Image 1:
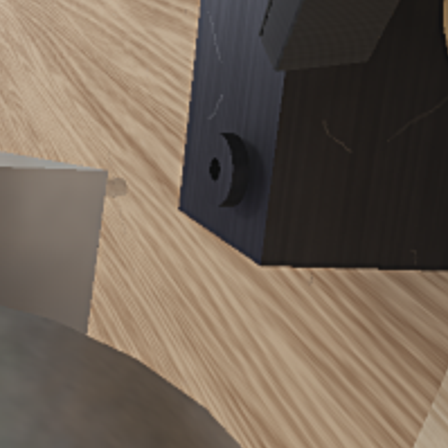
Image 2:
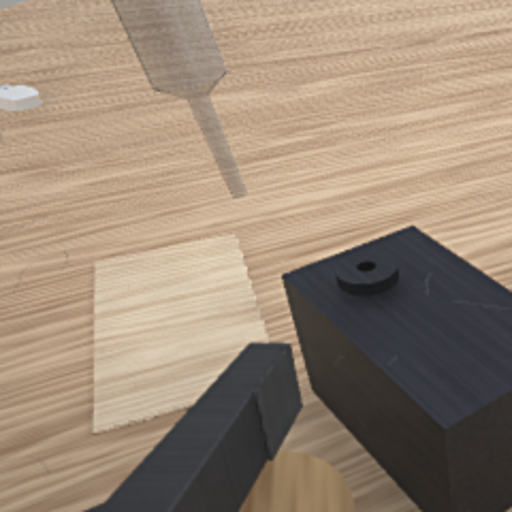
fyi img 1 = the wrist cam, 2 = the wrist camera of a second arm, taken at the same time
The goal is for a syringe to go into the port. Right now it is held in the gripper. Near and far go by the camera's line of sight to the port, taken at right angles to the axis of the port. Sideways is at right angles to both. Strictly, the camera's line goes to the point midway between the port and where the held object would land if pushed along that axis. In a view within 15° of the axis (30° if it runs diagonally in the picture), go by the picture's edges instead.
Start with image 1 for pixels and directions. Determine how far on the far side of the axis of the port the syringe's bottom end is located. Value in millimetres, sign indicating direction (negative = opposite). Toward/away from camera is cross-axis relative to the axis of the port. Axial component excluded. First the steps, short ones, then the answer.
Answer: Image 1: leading end at (123, 186), port at (214, 169)
Image 2: leading end at (239, 194), port at (366, 266)
Let g be the gap along the axis, d the offset away from image 1's camera, and s the offset downward in image 1
s ≈ 3.8 mm
In image 1 it looks 14.4 mm out along the axis: 0.9 g + 0.43 d - 0.01 s = 14.4
In image 2 it looks -21.4 mm across the axis (right is positive): 0.78 d - 0.63 s = -21.4
Solving: g = 27.7 mm, d = -24.4 mm
So: -24.4

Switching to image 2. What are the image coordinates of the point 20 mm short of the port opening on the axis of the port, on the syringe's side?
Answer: (353, 190)

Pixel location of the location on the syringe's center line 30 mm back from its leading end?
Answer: (167, 26)

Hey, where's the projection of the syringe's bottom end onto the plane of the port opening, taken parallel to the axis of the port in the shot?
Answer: (272, 308)

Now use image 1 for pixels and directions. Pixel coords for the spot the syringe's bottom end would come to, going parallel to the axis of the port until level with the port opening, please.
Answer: (279, 192)
